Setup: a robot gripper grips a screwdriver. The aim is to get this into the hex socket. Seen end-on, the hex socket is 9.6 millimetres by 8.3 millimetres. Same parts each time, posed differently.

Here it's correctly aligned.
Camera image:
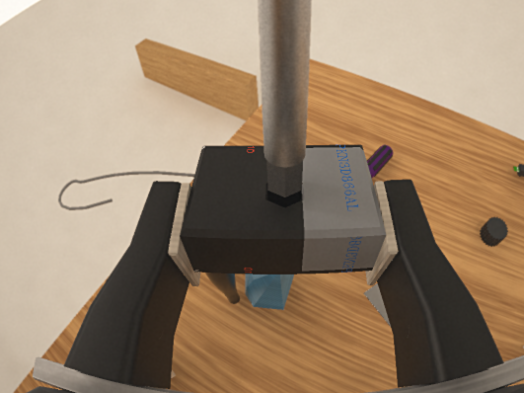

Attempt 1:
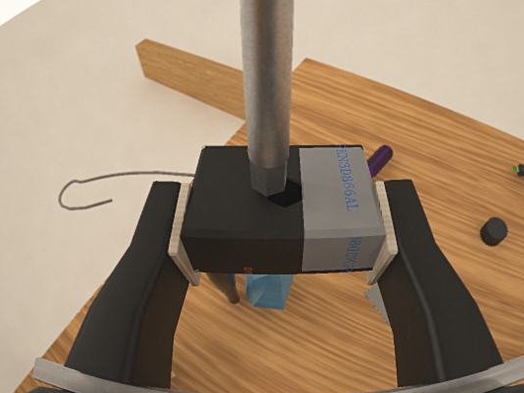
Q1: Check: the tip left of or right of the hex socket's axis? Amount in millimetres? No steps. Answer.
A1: left, 3.7 mm
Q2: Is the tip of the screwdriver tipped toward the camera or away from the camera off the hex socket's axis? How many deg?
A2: away, 2 deg
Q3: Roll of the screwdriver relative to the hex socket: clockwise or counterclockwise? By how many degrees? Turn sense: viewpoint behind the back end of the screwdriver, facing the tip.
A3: clockwise, 7 deg
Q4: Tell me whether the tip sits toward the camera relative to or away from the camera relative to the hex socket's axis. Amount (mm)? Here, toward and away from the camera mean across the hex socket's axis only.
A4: away, 1.1 mm
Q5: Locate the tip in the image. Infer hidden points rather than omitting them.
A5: [269, 183]
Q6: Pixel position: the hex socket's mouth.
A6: [284, 191]
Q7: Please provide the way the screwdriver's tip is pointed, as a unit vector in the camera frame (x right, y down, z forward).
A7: [-0.01, 0.77, 0.63]
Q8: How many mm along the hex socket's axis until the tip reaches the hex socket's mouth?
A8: 1.7 mm

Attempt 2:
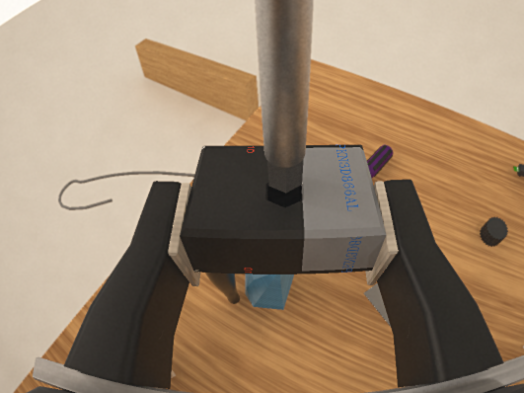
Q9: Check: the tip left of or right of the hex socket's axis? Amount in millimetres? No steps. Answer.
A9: 0.0 mm
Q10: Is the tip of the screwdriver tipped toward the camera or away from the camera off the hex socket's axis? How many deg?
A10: away, 8 deg
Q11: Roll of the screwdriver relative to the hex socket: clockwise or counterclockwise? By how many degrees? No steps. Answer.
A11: counterclockwise, 3 deg
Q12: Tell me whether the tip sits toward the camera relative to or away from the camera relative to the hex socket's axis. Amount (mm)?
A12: away, 1.8 mm
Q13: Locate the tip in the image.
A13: [285, 178]
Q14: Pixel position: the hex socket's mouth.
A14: [284, 191]
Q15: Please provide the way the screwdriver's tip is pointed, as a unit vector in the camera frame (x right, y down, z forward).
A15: [0.01, 0.71, 0.71]
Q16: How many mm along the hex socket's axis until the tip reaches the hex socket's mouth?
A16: 2.5 mm

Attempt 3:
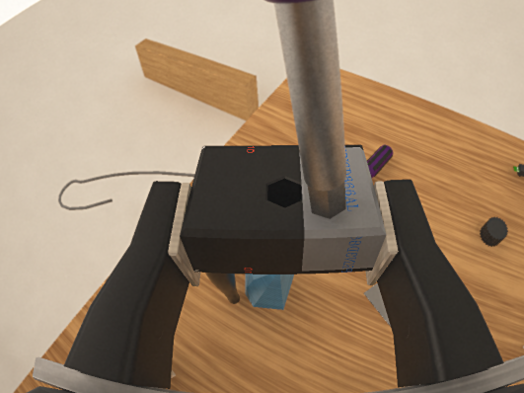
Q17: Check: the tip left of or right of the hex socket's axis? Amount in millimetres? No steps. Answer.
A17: right, 10.4 mm
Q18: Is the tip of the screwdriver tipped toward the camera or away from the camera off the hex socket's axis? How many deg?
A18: away, 1 deg
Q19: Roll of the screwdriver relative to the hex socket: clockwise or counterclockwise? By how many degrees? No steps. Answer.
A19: 0 deg
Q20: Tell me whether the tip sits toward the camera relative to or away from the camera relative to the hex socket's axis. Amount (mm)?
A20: toward, 4.1 mm
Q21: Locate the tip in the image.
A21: [328, 205]
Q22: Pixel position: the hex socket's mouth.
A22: [284, 191]
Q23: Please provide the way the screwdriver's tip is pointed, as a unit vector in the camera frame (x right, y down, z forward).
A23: [0.16, 0.79, 0.60]
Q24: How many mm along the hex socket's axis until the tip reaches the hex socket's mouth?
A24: 0.7 mm
